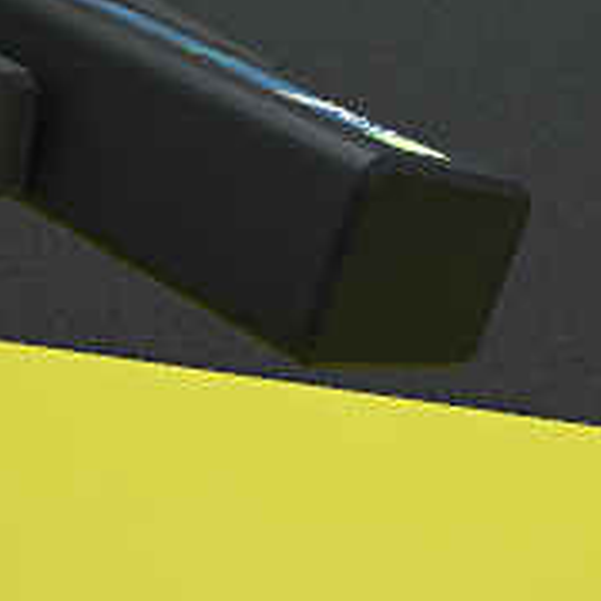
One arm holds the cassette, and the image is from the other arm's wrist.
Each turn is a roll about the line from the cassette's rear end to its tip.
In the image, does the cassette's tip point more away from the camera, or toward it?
Toward
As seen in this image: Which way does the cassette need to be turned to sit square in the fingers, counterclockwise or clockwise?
Counterclockwise
